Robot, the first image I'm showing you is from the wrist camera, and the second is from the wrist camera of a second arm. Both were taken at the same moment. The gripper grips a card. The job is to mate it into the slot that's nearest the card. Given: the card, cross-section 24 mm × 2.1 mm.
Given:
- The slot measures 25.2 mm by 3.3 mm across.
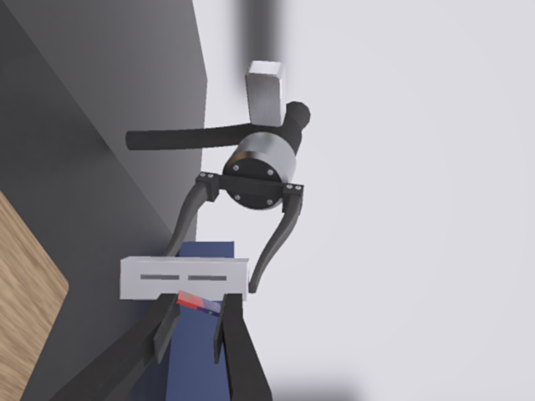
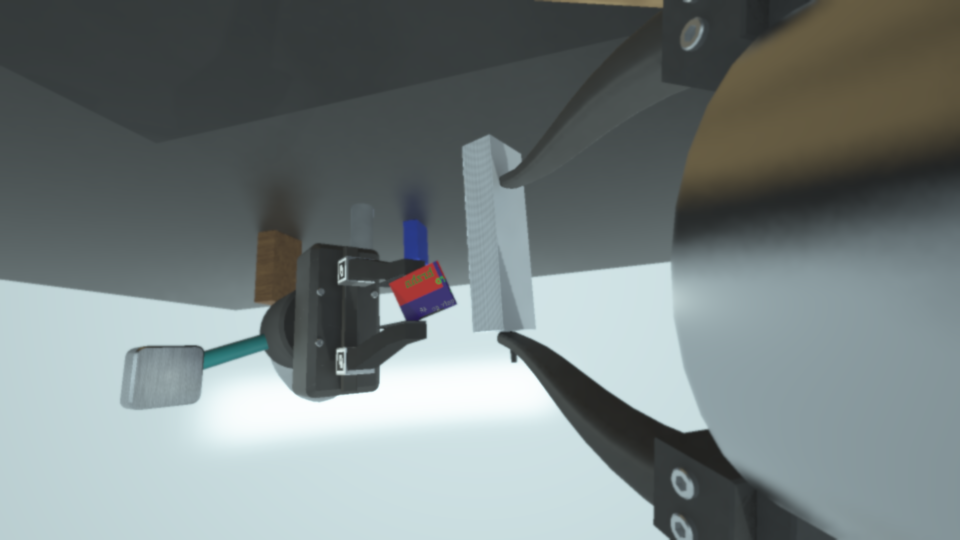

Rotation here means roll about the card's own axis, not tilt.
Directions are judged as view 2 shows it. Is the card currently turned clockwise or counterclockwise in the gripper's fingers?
Counterclockwise
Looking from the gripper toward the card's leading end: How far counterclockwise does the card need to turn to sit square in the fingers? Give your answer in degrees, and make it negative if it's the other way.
21
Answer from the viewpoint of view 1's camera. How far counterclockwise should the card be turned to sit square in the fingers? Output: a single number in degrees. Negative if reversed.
21
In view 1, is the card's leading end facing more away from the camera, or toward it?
Away
